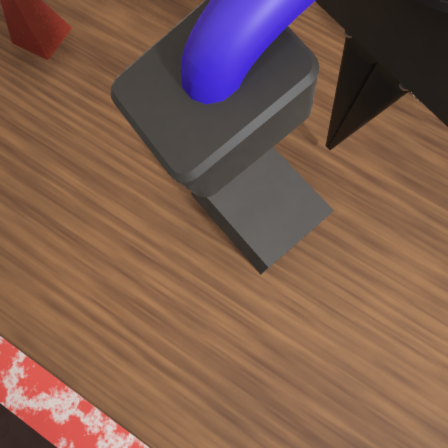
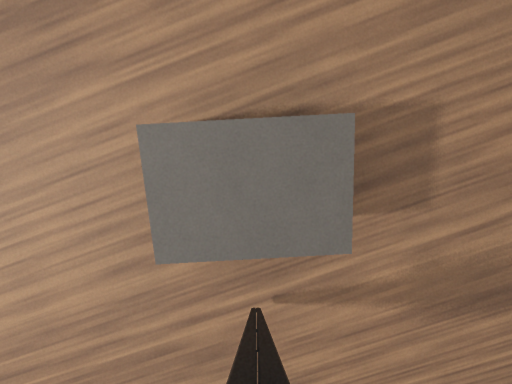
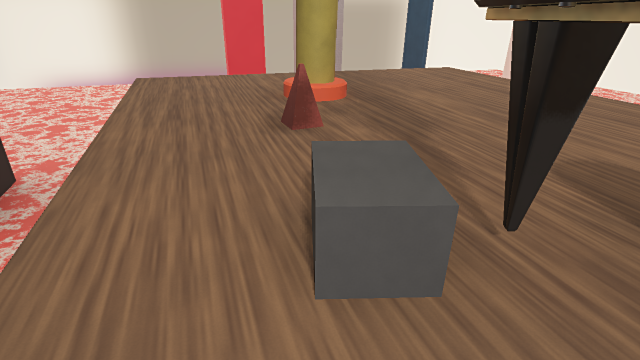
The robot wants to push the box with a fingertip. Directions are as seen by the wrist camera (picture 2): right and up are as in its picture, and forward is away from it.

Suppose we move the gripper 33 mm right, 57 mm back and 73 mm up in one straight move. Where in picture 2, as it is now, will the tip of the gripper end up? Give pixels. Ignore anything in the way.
[358, 155]

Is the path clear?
No
